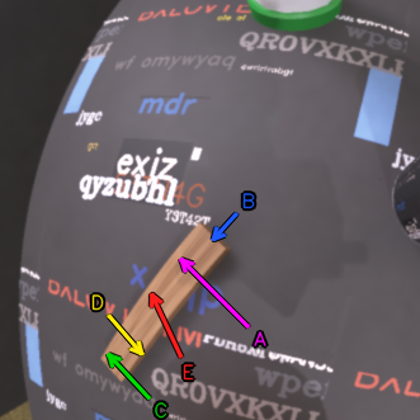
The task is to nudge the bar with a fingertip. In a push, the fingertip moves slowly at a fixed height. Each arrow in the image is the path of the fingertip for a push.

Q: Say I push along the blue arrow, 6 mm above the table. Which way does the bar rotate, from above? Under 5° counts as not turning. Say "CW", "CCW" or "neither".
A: neither
